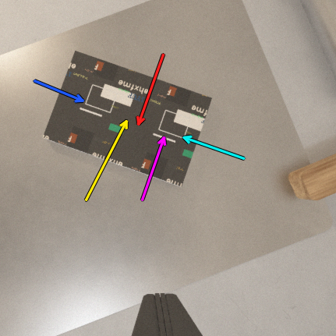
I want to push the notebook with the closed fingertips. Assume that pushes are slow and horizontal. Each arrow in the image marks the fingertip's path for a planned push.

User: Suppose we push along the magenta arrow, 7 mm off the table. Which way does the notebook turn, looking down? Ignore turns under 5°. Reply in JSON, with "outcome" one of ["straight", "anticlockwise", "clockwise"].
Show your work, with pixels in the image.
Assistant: The push goes from (142, 199) to (164, 137).
In the image, it goes mostly up.
The center of mass is at (127, 119).
The push's line passes right of the center of mass.
Pushing up, right of the center of mass, turns it counterclockwise.
Answer: {"outcome": "anticlockwise"}
